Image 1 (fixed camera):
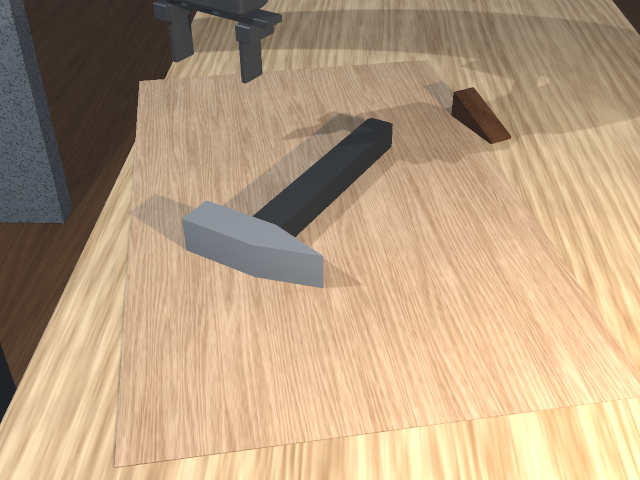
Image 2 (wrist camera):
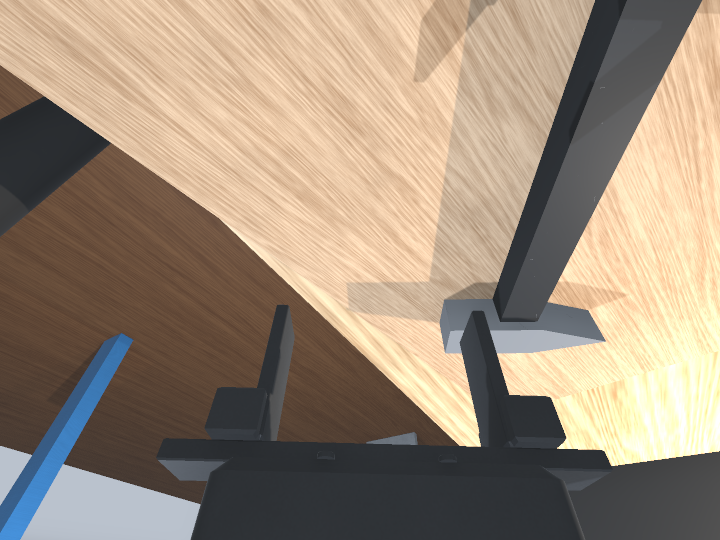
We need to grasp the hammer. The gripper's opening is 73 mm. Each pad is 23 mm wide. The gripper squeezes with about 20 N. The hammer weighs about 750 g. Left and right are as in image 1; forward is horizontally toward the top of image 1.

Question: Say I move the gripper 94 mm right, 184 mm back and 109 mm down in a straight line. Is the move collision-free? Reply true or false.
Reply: false
